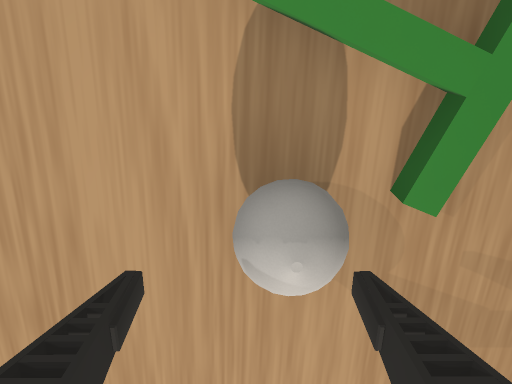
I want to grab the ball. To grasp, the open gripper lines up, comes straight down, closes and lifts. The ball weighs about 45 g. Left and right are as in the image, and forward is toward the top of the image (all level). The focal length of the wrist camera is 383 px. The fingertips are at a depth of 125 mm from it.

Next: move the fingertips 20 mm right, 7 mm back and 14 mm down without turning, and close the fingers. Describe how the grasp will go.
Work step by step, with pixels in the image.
Open fingertips: (209, 276) and (393, 276)
Their height above the table: 62 mm
Way in: clear.
Between the pads: nothing. They close 9 mm short of it.
Answer: The fingers miss it, and close on air.

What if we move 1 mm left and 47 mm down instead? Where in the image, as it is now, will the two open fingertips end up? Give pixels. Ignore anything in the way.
(169, 220) and (324, 221)

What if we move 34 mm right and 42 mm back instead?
(250, 378) and (435, 377)

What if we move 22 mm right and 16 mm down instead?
(214, 255) and (399, 256)

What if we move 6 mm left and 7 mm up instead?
(119, 295) and (339, 295)
